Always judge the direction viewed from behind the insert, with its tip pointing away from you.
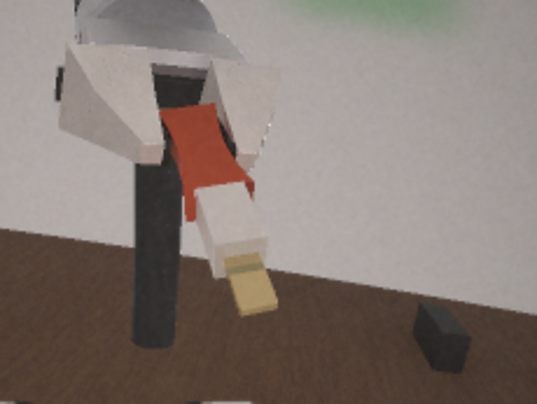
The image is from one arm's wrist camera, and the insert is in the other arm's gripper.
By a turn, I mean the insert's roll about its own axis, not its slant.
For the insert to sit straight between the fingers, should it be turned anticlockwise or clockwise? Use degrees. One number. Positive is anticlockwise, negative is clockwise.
16
